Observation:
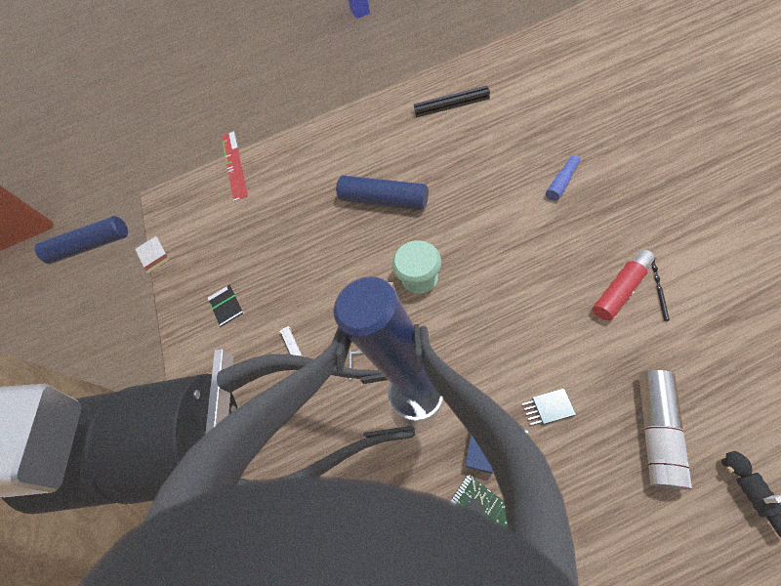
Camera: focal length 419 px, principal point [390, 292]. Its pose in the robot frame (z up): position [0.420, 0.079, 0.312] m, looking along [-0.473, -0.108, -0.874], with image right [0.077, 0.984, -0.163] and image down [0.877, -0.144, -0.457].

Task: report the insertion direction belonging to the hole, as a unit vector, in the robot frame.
[0.01, -0.13, -0.99]

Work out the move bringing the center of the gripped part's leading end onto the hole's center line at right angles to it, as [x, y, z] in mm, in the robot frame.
[5.6, -0.8, 0.2]

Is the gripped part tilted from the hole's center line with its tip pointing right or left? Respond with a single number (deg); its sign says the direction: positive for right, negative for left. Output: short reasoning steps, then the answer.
Tip at [416, 376]
50 mm back along its center line: [390, 340]
If it were straight, that would be at [418, 340]
The difference has a component of 28.9 px left
At about 2.35 px/mm, that's 28.9 / 2.35 = 12.3 mm
Its back end leans asin(12.3 / 50) = 14° that way, so its tip points right
Answer: 14

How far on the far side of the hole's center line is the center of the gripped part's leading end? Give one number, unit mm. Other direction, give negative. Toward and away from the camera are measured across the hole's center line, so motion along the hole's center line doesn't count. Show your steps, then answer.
Tip at [416, 376], hole at [415, 391]
Gap along the axis ≈ 7.6 mm
Pushed straight in, it lands at [416, 381]
Its miss has a component of 10.3 px to the far side
Scale that way ≈ 1.82 px/mm
Offset = 10.3 / 1.82 = 5.7 mm
Answer: 5.7

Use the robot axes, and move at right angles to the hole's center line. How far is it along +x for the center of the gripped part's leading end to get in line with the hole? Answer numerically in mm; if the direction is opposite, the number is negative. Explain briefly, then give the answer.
Move right ≈ 0.2 mm, along [0.18, 0.98, -0.13]
Move to the far side ≈ -5.7 mm, along [-0.98, 0.17, -0.04]
x: 0.2 × 0.18 + -5.7 × -0.98 = 5.6 mm
Answer: 5.6
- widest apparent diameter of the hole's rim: 51 px
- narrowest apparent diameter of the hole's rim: 49 px
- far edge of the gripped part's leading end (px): [417, 358]
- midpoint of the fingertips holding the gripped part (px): [382, 332]
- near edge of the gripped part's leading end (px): [415, 395]
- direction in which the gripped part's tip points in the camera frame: [0.28, 0.48, 0.83]
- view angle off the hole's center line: 16°
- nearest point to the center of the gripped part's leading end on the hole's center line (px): [415, 387]
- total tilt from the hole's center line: 14°
